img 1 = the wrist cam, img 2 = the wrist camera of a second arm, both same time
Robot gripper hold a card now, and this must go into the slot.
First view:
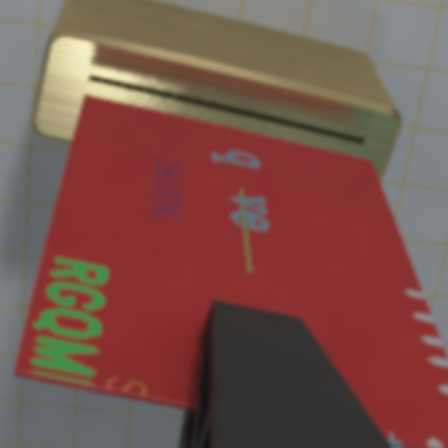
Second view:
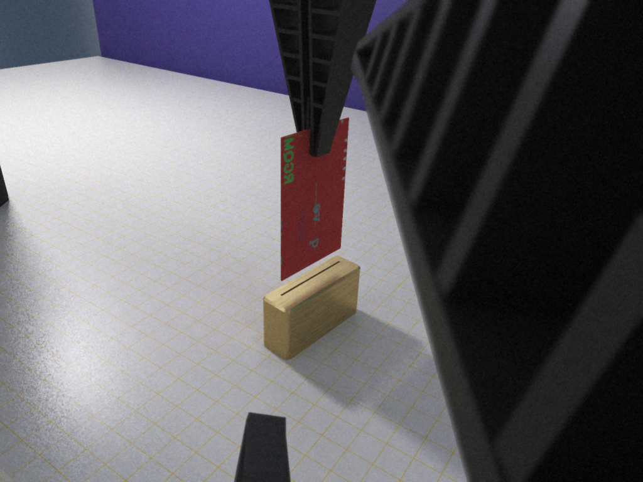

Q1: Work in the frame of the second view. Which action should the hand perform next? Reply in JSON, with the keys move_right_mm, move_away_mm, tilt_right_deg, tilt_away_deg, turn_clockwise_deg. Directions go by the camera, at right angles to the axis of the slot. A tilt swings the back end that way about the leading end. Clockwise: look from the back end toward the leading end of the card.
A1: {"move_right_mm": 0.1, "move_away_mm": 0.1, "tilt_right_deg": 0, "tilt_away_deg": 0, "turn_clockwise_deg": 0}
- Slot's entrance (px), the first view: (229, 109)
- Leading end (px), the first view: (230, 128)
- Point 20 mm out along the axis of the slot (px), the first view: (233, 149)
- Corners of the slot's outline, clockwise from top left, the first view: (94, 75), (361, 137), (359, 143), (92, 81)
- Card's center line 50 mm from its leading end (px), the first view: (243, 262)
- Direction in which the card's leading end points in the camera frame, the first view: [-0.06, -0.49, 0.87]
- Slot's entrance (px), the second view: (311, 277)
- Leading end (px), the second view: (312, 263)
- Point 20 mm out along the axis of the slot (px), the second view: (313, 249)
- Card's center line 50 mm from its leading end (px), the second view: (314, 188)
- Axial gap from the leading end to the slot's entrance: 10.1 mm
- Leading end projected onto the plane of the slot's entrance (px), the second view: (311, 277)
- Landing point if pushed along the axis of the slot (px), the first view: (228, 109)
